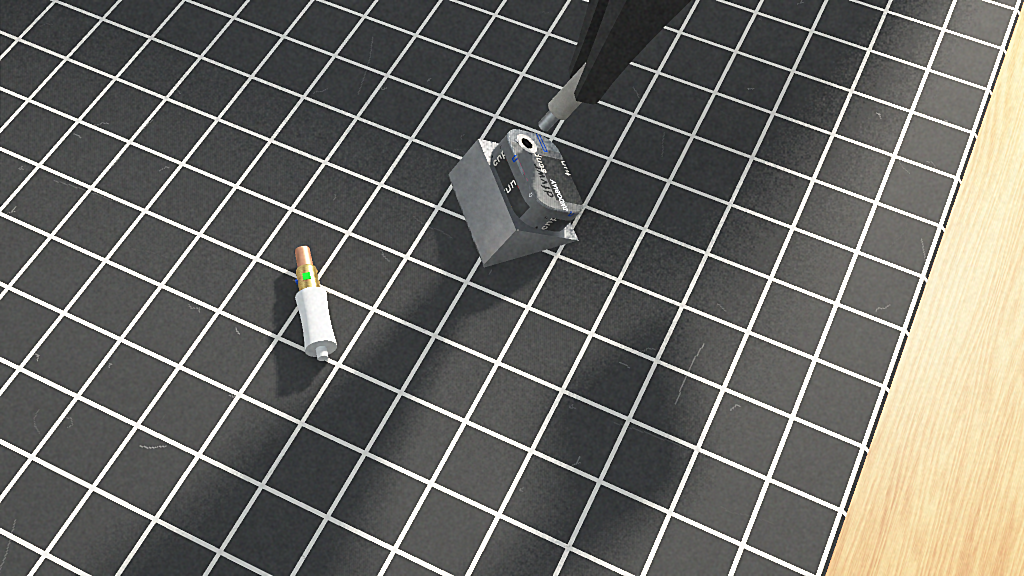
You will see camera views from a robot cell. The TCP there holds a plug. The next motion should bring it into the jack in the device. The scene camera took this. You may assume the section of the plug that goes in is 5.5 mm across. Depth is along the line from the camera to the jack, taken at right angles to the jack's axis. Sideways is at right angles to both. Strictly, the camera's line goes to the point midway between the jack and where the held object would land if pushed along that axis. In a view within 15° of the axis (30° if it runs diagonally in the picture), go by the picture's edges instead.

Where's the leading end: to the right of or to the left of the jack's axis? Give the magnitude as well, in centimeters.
0.05 cm right
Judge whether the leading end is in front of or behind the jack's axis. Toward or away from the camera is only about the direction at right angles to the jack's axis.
Behind
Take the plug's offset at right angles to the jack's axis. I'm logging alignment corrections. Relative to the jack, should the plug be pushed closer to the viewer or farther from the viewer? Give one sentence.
It should be pushed closer to the viewer.
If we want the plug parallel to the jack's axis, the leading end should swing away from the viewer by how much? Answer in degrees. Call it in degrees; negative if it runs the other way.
-2
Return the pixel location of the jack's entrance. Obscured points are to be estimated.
(526, 143)
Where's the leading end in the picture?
(542, 127)
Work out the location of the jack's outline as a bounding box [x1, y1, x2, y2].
[521, 138, 532, 148]
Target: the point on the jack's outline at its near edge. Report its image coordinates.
(524, 146)
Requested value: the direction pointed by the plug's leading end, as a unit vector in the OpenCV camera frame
[-0.57, 0.55, 0.61]
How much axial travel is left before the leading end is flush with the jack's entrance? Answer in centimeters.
1.00 cm
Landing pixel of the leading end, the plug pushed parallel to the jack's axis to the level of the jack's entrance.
(528, 142)
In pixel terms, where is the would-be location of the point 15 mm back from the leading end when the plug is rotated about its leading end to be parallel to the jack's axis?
(563, 103)
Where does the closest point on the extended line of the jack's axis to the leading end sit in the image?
(540, 128)
